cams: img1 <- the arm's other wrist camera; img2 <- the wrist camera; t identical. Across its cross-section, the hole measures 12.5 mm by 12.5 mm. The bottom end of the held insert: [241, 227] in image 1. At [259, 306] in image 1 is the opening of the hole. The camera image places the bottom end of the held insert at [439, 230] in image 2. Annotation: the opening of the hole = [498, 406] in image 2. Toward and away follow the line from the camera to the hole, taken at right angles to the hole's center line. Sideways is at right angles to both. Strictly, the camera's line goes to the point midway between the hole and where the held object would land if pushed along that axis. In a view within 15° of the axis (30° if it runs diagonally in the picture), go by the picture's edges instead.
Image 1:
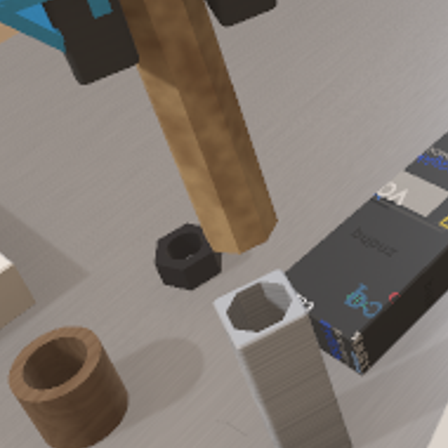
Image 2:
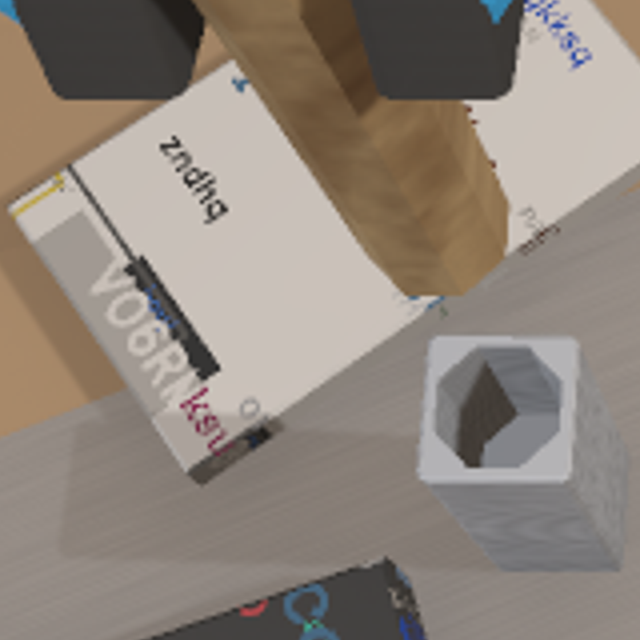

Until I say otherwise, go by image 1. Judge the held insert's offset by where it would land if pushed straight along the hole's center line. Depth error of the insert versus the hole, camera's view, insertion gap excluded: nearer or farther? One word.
nearer

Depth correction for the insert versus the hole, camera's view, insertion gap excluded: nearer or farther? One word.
farther

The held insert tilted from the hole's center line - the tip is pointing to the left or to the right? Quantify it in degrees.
0°

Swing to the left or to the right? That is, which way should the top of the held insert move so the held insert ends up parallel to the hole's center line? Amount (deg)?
0°

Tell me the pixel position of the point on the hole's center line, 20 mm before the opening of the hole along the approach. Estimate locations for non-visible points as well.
[231, 234]

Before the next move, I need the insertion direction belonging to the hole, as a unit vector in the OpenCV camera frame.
[0.15, 0.78, 0.60]

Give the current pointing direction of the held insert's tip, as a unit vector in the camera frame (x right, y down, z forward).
[0.15, 0.78, 0.60]

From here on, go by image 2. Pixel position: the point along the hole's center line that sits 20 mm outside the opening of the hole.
[460, 346]

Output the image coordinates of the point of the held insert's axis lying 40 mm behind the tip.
[326, 32]

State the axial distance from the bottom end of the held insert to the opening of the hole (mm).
27.6 mm

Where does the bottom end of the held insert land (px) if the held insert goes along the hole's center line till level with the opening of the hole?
[493, 326]

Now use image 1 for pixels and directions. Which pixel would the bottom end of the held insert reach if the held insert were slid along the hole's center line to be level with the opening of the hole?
[279, 330]

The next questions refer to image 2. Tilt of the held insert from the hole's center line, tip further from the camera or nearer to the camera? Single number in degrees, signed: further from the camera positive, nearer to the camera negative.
0

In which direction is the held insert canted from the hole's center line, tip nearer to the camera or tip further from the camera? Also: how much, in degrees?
0°
